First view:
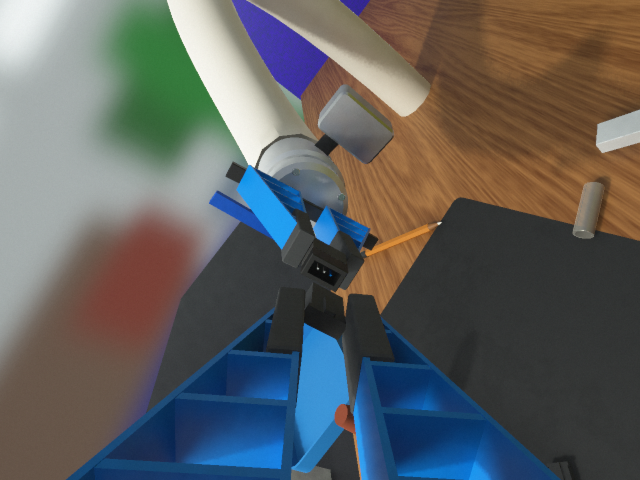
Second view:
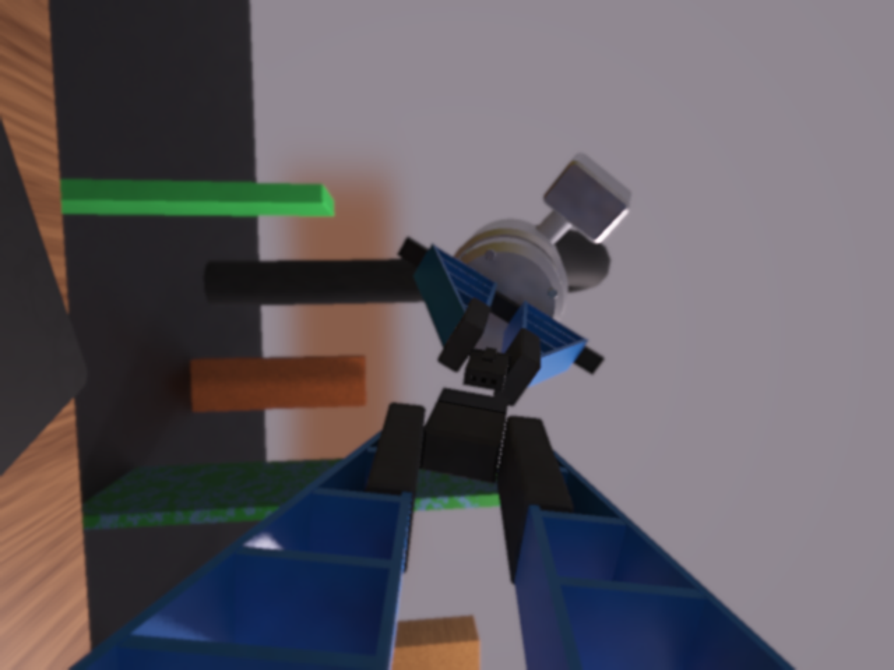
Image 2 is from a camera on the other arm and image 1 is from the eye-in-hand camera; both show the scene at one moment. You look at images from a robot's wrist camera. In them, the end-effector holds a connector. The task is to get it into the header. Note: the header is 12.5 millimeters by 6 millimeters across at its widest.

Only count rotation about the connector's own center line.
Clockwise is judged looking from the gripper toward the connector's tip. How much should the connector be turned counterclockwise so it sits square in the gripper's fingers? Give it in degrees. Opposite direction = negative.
24

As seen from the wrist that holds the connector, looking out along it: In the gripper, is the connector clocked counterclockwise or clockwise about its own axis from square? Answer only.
Clockwise

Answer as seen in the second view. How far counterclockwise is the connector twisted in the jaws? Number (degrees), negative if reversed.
24

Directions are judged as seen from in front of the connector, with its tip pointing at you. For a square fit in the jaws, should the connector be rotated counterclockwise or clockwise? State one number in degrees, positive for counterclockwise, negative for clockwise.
-24
